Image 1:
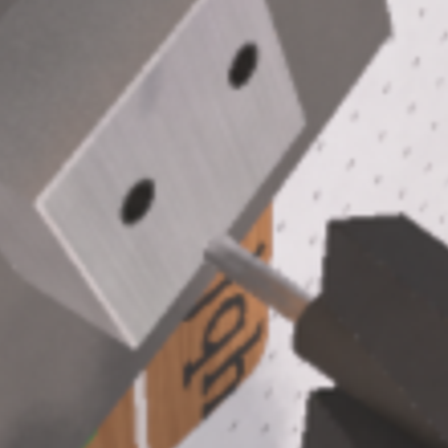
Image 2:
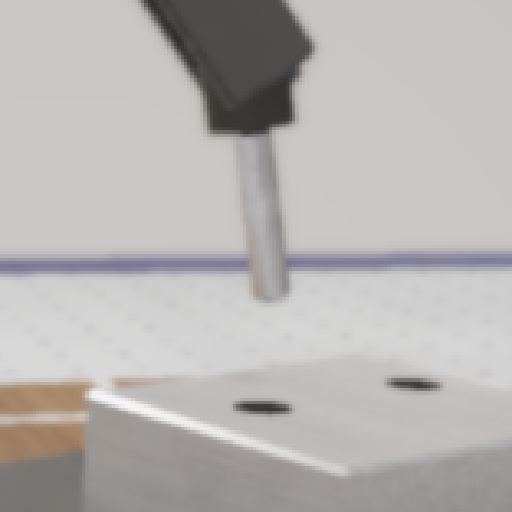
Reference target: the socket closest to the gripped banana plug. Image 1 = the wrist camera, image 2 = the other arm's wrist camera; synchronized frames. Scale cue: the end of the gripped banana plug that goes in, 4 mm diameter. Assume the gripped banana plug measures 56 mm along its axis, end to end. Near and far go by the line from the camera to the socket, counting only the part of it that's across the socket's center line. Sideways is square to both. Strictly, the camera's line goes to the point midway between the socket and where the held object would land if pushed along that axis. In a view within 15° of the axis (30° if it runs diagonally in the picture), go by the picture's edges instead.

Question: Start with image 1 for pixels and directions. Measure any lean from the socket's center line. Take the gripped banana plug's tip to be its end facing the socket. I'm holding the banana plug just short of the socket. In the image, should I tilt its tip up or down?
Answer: Down
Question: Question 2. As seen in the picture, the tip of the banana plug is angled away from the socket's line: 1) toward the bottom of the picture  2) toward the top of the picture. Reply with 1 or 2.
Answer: 2
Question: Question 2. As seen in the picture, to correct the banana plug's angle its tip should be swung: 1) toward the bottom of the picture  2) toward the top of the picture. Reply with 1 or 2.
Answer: 1
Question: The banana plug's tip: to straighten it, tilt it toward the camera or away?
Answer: Toward, by 8°.
